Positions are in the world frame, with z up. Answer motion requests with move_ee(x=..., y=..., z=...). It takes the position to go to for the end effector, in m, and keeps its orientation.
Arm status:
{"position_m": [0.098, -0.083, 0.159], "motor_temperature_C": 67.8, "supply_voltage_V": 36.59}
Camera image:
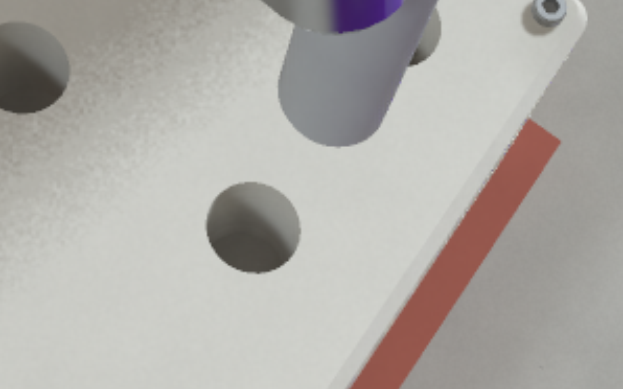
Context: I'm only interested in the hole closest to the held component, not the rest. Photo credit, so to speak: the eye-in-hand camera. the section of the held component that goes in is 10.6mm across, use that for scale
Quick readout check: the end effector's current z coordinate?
0.159 m
